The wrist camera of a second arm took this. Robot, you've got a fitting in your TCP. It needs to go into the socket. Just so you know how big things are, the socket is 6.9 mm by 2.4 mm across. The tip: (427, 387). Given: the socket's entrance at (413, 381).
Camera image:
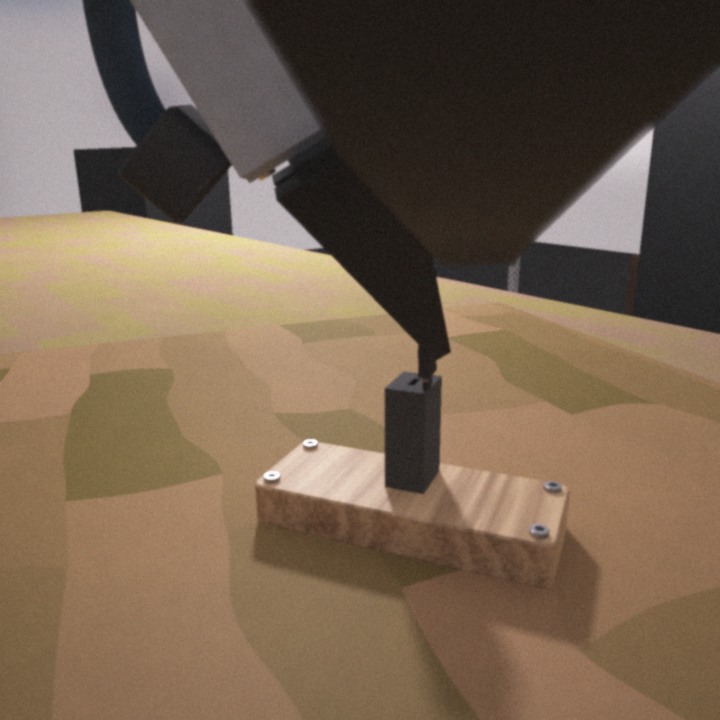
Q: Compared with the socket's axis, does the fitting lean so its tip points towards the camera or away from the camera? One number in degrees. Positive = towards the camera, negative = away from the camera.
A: -4

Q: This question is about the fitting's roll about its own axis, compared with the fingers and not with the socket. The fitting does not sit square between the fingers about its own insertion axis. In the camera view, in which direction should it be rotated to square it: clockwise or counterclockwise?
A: Counterclockwise

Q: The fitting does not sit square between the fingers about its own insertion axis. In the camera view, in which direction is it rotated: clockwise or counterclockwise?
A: Clockwise

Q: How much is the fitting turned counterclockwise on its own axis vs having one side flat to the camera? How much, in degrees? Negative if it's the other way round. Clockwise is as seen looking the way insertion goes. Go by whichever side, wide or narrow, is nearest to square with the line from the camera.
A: -18

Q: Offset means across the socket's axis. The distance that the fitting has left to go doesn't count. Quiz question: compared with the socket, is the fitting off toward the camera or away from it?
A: Toward it

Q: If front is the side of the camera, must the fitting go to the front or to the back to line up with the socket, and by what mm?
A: To the back, 6.0 mm.

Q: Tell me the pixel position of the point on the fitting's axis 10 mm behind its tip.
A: (427, 358)

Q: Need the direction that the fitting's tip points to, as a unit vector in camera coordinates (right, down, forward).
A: [0.04, 0.93, 0.36]

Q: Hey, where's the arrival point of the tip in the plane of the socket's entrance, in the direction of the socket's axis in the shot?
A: (427, 388)

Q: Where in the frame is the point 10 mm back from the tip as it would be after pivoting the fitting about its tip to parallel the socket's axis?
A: (428, 357)
